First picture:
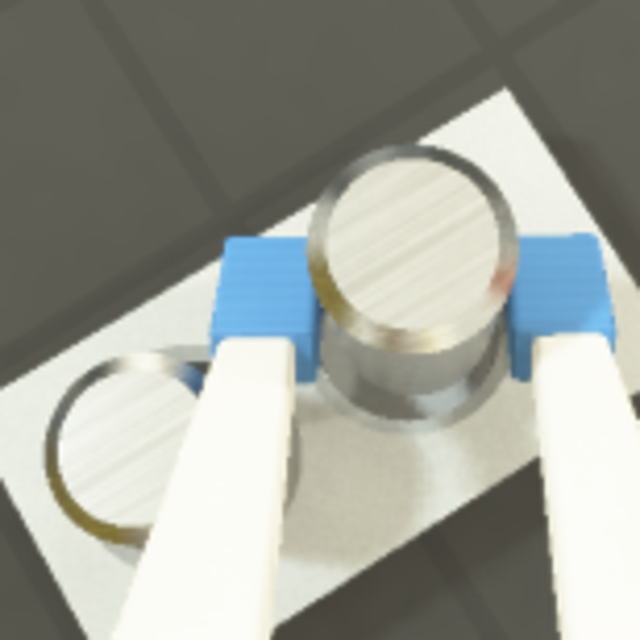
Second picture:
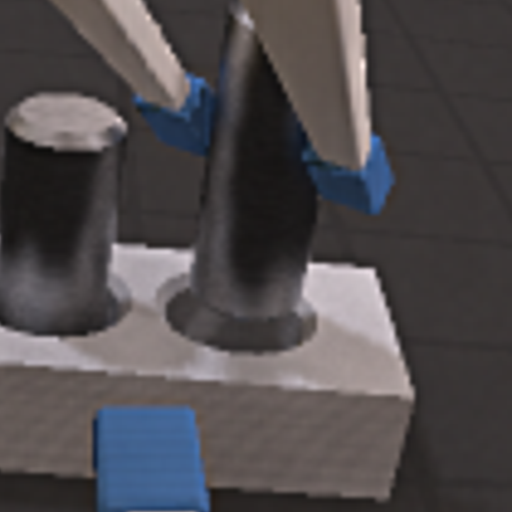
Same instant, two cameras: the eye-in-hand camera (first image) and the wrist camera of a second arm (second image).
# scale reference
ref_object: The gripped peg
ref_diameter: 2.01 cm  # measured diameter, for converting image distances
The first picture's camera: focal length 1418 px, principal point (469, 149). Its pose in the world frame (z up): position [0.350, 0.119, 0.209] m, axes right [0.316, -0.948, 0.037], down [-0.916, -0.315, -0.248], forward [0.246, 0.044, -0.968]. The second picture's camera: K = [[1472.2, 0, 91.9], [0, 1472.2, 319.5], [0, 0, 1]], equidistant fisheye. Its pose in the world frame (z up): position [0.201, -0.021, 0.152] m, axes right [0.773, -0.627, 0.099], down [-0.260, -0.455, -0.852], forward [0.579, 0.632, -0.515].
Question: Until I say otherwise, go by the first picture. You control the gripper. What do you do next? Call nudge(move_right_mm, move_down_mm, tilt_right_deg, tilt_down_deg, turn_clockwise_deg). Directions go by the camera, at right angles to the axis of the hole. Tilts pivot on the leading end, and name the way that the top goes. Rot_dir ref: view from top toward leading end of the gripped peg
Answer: nudge(-0.9, 0.1, 0, 0, 0)
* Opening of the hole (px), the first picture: (407, 322)
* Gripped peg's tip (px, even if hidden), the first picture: (414, 319)
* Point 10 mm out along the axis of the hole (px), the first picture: (407, 312)
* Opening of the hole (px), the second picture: (236, 309)
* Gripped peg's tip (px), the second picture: (243, 298)
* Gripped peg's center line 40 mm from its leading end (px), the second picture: (278, 89)
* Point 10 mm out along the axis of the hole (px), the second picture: (244, 260)
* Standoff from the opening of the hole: 2.7 mm
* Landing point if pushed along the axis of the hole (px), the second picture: (241, 311)
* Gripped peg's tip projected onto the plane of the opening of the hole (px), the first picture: (414, 321)
